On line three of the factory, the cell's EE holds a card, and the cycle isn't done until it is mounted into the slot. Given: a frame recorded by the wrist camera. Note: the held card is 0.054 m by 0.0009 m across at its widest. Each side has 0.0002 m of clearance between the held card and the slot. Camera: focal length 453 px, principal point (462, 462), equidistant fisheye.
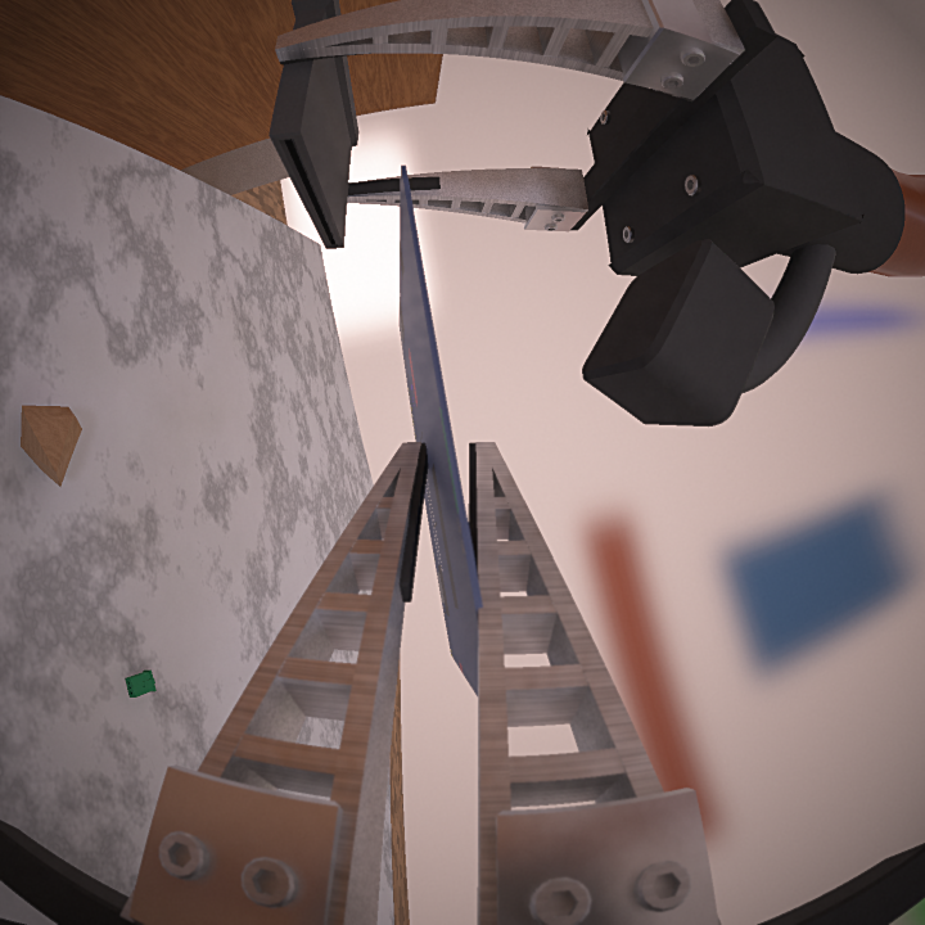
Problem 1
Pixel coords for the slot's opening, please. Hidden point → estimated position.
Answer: (315, 205)

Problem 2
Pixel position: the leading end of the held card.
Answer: (400, 259)

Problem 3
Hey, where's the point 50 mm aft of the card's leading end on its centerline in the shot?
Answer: (434, 480)

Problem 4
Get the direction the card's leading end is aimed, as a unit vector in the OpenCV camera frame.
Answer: [-0.17, -0.96, 0.23]

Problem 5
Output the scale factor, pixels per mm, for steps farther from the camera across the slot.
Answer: 1.9

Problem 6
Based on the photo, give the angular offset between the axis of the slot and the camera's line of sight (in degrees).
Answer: 64°

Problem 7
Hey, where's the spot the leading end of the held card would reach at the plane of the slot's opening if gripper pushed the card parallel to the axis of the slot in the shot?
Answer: (402, 206)

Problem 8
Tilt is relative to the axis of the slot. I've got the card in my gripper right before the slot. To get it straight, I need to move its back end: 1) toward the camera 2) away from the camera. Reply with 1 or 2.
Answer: 2

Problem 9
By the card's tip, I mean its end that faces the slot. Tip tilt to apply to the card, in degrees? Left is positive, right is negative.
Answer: -5°

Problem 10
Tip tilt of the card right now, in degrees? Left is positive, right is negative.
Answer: +5°

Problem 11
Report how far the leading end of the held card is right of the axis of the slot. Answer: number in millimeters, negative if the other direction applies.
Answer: 20

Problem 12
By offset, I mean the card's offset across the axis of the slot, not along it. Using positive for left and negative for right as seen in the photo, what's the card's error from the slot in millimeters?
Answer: -20 mm

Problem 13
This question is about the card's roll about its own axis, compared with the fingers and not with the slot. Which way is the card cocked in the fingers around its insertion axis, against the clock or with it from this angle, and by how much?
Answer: With the clock, 8°

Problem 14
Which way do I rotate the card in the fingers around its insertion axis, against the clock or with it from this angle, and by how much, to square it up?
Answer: Against the clock, 8°

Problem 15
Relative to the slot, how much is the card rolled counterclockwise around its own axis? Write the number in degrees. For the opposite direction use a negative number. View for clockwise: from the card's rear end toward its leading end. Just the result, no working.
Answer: -2

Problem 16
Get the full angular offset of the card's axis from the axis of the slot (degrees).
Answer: 22°
